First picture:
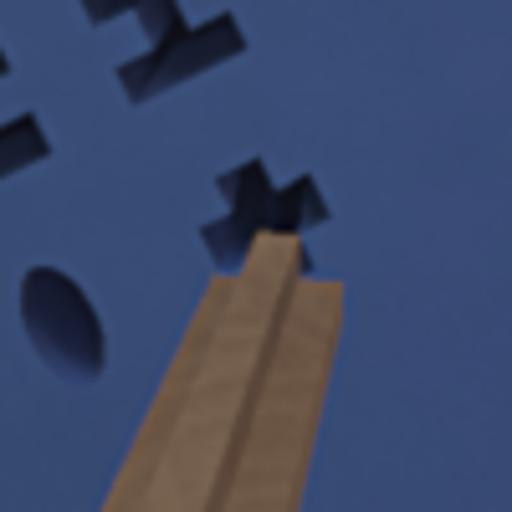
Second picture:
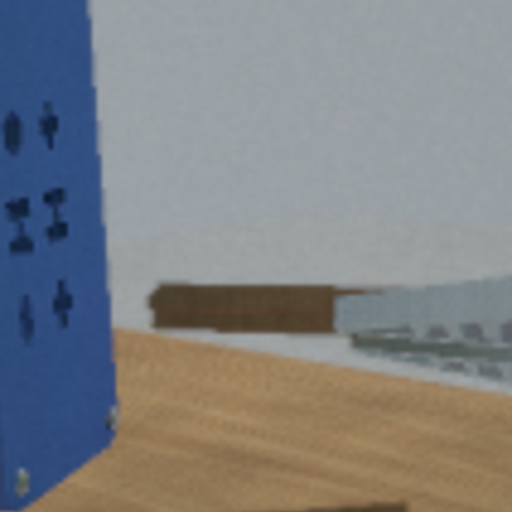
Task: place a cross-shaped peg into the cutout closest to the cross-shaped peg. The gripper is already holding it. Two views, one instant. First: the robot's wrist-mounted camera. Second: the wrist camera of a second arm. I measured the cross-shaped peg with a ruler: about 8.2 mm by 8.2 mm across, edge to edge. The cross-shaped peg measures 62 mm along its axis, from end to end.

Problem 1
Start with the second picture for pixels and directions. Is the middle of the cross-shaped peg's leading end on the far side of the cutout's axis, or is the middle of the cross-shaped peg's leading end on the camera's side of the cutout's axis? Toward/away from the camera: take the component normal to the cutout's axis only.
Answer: Far side
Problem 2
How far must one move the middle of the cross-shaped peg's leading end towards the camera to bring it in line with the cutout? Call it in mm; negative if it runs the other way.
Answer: 1.8
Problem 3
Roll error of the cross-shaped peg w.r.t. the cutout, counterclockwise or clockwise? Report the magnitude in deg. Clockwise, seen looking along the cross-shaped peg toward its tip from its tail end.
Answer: 28.2° clockwise
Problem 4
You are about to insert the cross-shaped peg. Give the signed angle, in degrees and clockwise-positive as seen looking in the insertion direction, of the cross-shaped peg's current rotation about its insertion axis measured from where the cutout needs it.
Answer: +28.2°
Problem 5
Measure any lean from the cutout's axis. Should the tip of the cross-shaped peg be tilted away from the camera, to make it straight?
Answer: No
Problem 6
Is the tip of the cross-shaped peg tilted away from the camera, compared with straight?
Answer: Yes
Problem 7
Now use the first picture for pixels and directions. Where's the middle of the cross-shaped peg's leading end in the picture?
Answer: (277, 299)
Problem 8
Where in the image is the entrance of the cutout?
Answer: (265, 223)
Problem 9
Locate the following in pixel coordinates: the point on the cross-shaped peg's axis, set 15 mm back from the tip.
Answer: (242, 399)
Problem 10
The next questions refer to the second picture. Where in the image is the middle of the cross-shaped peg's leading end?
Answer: (156, 306)
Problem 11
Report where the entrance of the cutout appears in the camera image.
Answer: (62, 304)
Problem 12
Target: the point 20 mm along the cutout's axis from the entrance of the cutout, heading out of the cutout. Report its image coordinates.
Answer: (163, 304)
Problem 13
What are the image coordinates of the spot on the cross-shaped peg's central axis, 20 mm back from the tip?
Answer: (259, 309)
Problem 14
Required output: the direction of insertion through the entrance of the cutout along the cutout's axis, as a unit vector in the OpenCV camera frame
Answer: [-0.89, 0.03, 0.45]
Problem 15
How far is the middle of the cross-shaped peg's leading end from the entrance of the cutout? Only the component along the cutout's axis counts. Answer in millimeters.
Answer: 18.0 mm
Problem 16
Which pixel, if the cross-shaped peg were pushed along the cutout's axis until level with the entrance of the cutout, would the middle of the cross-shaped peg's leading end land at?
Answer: (65, 306)
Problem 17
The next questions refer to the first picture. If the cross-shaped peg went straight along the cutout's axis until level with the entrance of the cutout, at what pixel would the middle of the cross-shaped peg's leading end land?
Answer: (289, 221)
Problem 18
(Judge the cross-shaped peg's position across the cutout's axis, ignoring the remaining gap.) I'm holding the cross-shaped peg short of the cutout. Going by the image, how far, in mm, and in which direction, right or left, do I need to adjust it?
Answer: 1.7 mm, left
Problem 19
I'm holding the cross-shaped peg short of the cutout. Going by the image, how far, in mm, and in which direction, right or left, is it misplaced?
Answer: 1.7 mm, right
